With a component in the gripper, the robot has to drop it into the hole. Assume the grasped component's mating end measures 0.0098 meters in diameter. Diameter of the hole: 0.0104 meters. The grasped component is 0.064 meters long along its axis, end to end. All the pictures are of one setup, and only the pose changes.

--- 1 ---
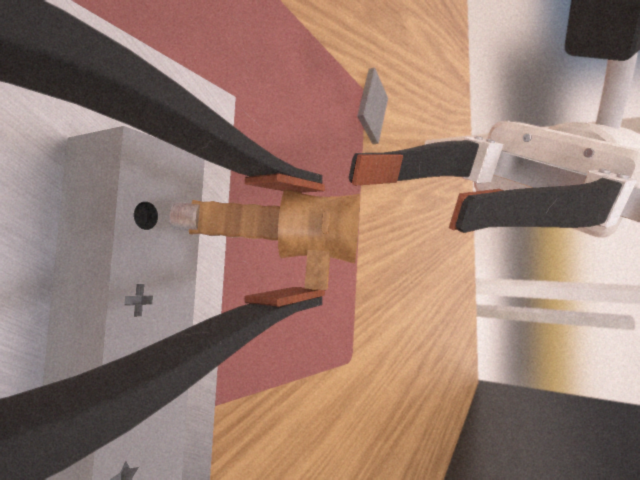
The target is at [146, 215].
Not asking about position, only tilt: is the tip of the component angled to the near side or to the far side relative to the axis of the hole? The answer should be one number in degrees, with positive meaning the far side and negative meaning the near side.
-25
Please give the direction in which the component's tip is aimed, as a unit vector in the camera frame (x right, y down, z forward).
[-1.00, -0.07, 0.07]
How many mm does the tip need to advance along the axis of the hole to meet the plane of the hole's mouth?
13.3 mm

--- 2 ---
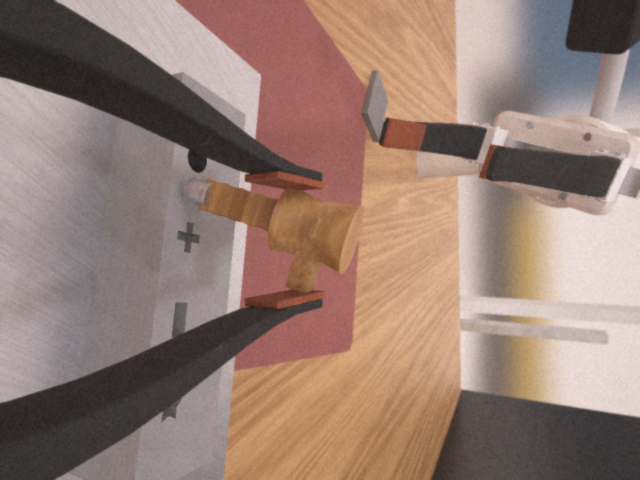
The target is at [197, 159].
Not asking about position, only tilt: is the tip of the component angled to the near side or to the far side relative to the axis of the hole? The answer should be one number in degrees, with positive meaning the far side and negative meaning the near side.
-8
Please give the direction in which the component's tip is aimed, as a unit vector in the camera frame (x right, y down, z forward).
[-0.92, -0.30, 0.25]
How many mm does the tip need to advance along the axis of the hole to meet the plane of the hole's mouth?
1.8 mm

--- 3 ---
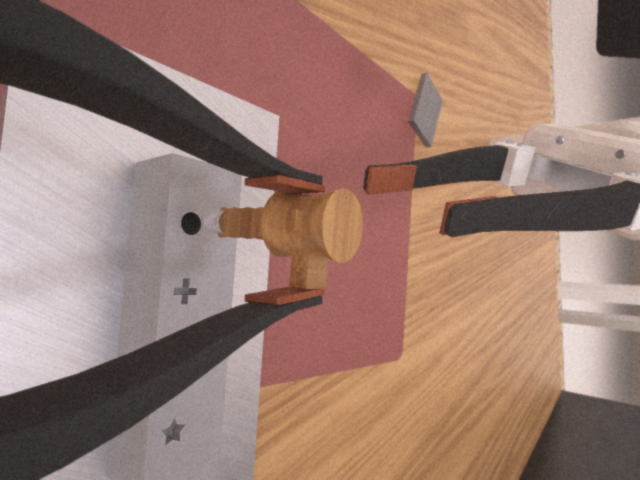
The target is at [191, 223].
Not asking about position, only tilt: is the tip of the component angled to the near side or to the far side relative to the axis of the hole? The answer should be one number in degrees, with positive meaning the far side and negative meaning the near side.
-5
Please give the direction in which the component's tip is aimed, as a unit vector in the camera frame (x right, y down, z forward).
[-0.81, -0.04, 0.59]
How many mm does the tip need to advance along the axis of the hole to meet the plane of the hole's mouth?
22.1 mm

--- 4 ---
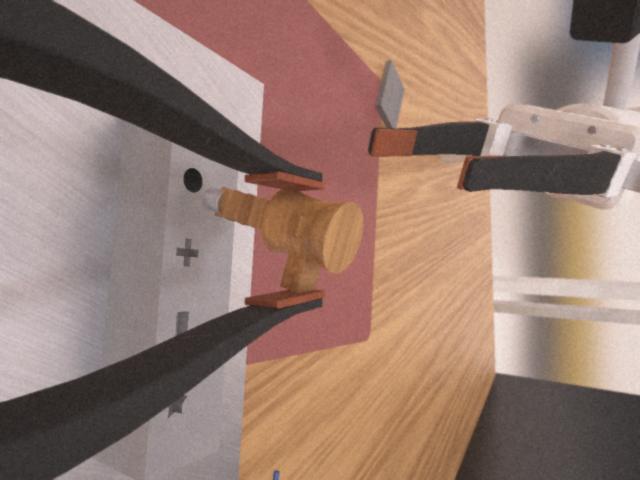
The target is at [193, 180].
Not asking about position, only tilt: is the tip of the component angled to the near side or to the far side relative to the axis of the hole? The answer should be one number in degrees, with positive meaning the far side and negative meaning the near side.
4
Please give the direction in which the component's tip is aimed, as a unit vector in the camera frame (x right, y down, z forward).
[-0.81, -0.25, 0.53]
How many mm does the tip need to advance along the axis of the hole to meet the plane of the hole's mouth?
11.9 mm

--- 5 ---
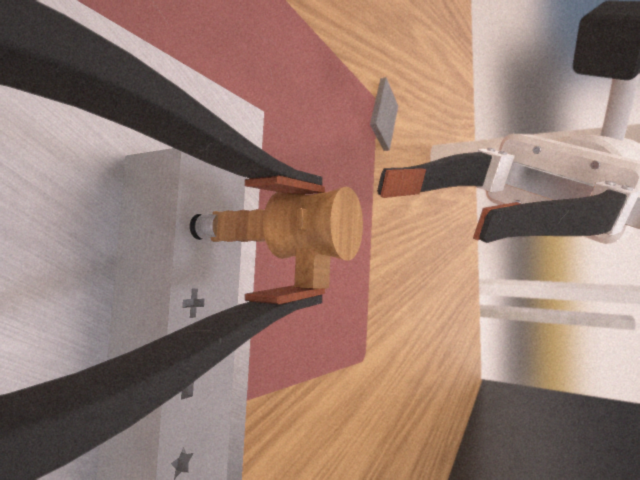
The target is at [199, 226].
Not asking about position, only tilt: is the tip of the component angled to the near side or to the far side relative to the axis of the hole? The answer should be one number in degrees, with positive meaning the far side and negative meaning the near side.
0
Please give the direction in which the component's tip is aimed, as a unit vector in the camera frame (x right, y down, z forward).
[-0.87, 0.00, 0.49]
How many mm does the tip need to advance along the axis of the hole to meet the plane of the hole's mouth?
2.5 mm

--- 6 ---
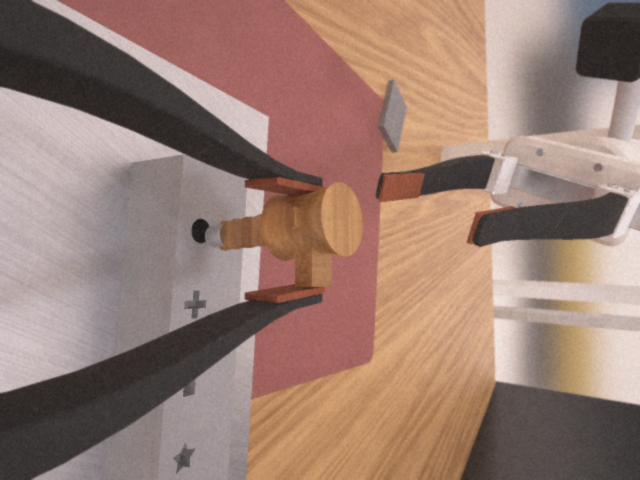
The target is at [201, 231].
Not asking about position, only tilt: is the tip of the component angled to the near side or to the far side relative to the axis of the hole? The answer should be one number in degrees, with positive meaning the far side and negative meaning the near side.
5
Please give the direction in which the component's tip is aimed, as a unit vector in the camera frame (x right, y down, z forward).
[-0.80, 0.09, 0.59]
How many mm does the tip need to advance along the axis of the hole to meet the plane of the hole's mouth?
6.9 mm
